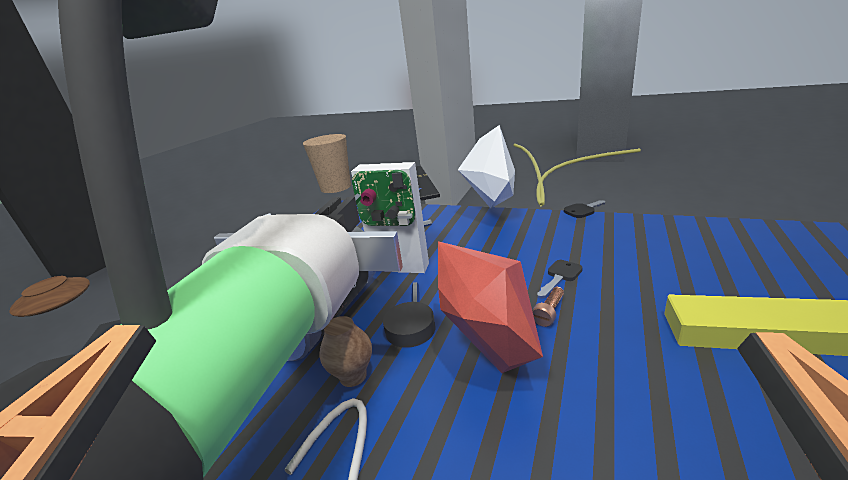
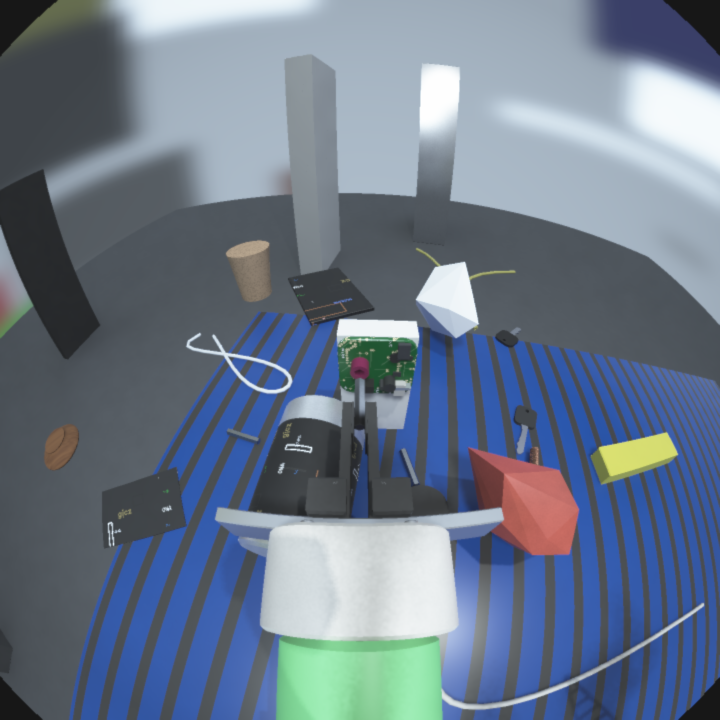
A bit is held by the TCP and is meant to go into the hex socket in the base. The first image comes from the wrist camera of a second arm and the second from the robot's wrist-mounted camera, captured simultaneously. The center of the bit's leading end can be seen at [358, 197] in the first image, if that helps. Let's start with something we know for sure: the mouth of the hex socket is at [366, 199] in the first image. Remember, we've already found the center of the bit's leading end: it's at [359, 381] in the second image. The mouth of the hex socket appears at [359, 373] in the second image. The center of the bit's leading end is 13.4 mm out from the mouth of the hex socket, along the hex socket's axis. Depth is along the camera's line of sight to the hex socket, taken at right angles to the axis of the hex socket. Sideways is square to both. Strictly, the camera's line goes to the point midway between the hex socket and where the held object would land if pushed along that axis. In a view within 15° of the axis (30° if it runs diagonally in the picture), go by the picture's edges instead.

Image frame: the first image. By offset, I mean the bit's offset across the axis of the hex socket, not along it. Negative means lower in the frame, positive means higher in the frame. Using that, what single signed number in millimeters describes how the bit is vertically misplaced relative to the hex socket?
+5.2 mm
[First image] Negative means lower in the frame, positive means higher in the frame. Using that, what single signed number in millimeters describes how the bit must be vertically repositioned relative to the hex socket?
-5.2 mm
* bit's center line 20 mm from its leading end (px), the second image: [359, 409]
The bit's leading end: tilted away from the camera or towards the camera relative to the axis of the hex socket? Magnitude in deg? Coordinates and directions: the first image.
Can't tell exactly from this view: probably between 9 deg towards and 22 deg away. I'd look again from closer, or from another side.
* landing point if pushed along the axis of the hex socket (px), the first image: [365, 190]
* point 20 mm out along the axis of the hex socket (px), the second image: [357, 399]
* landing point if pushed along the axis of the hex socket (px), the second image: [360, 364]
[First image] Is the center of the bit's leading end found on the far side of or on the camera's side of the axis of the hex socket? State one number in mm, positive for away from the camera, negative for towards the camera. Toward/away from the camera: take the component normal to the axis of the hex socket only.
-5.1
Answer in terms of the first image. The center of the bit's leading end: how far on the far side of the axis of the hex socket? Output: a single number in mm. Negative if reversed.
-5.1
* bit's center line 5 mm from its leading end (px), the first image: [355, 199]
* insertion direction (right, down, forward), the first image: [0.26, -0.48, 0.84]
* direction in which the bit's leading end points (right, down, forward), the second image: [0.00, -0.68, 0.74]
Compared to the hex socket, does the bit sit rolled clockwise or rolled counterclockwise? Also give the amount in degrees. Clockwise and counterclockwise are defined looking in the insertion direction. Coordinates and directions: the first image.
Unclear from this view: probably between 4 deg clockwise and 24 deg counterclockwise. A closer look or another angle would help.
